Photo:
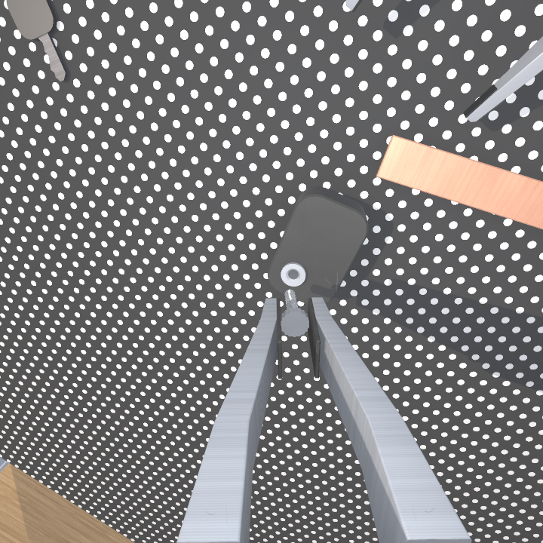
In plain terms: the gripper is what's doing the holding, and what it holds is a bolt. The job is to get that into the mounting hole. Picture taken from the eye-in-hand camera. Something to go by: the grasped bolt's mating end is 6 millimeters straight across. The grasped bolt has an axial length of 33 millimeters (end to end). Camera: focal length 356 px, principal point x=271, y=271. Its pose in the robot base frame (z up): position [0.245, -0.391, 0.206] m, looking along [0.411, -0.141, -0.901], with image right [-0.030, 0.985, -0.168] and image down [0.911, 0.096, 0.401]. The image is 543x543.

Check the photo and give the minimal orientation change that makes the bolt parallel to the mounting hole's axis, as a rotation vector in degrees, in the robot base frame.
[11, 1, 0]
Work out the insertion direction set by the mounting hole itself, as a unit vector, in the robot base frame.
[0.00, 0.00, -1.00]
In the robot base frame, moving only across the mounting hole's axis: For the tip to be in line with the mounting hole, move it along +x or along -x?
-x
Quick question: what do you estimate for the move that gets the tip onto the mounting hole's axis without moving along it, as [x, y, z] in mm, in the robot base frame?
[-4.3, -0.2, 0.0]
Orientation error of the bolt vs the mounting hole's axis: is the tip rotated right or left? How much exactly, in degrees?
Left, 11 degrees
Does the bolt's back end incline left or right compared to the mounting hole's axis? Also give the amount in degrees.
Right, 11 degrees
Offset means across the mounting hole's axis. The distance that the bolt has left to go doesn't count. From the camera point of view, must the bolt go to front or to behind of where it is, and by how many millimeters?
To front, 4.2 mm
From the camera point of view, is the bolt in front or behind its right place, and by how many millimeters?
Behind, 4.2 mm
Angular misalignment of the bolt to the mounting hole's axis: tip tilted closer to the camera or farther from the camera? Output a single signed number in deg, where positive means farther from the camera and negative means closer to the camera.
3
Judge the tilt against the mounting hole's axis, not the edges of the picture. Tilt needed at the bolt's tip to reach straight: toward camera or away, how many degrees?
Toward, 3°
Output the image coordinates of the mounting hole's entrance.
x=293, y=275
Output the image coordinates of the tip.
x=289, y=293
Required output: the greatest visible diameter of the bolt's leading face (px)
10 px
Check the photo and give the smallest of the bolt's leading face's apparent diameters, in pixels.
9 px
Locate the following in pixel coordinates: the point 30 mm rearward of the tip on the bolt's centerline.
x=294, y=321
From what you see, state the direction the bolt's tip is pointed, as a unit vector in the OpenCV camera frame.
[-0.03, -0.40, 0.92]
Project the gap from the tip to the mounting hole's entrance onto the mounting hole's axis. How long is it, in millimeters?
15.9 mm
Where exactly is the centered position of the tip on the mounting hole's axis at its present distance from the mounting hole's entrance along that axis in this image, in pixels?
x=289, y=286
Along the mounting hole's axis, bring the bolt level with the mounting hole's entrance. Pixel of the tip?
x=293, y=281
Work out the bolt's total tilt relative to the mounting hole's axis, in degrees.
11 degrees
